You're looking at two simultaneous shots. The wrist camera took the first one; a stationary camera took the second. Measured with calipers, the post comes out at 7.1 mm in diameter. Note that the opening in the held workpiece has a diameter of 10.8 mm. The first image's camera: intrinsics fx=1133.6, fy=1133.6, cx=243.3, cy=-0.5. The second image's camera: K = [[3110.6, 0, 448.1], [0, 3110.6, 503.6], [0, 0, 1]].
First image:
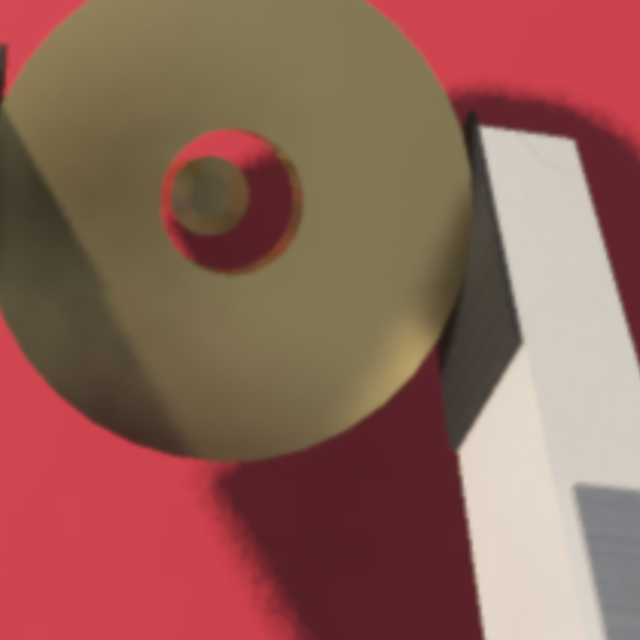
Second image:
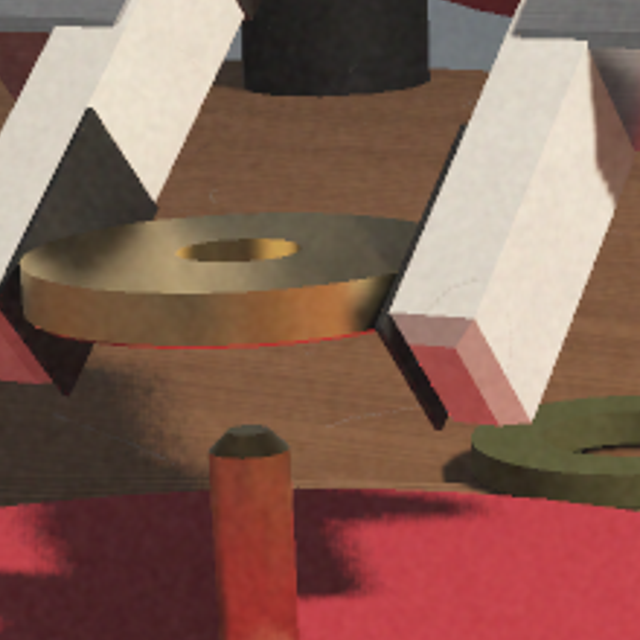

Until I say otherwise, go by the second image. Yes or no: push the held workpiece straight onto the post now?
Yes. It's lined up and straight, so slide it straight on.
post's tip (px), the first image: [211, 195]
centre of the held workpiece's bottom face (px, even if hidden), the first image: [225, 199]
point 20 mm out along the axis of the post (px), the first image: [239, 203]
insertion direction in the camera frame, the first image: [-0.13, 0.14, 0.98]
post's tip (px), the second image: [248, 429]
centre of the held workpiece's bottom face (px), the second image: [241, 303]
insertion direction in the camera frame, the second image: [0.03, 0.96, 0.26]
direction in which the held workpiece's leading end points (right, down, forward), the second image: [0.03, 0.96, 0.26]
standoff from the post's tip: 11.2 mm
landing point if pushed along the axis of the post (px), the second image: [248, 429]
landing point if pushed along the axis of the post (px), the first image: [211, 195]
